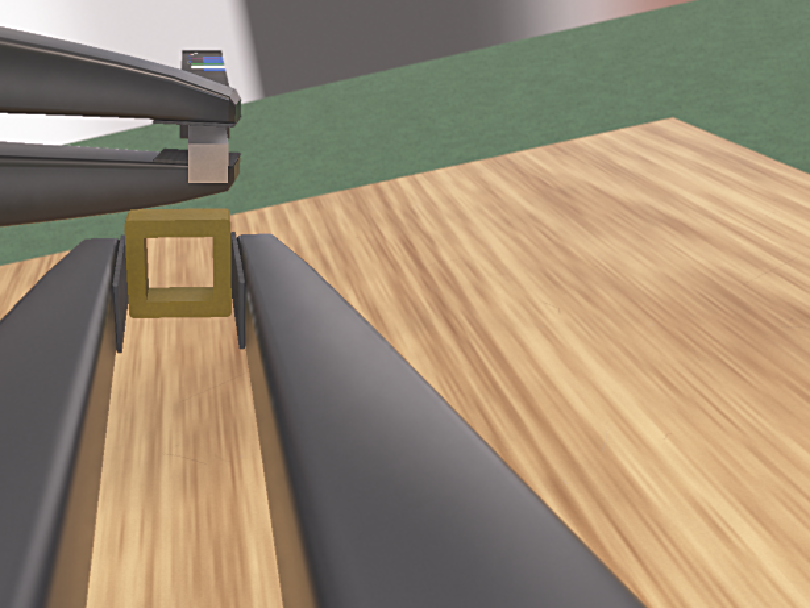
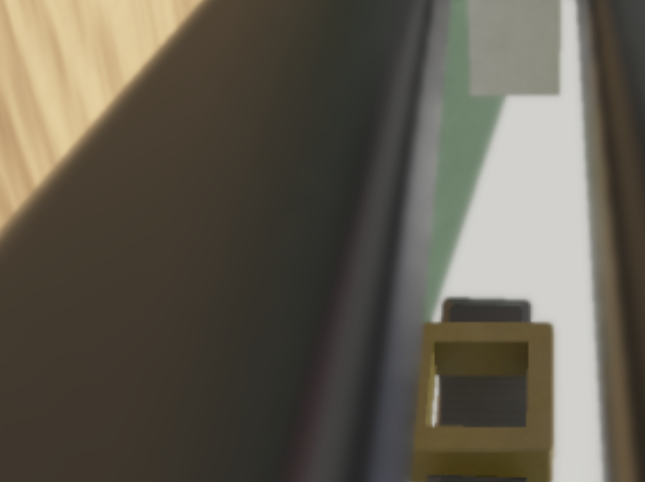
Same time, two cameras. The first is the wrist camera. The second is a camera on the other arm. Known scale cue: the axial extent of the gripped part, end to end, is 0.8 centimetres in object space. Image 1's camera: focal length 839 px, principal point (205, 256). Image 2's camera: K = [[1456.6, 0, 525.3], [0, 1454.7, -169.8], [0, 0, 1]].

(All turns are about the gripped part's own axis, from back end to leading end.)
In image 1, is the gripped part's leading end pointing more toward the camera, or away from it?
Away
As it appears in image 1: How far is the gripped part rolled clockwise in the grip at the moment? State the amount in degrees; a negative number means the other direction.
0
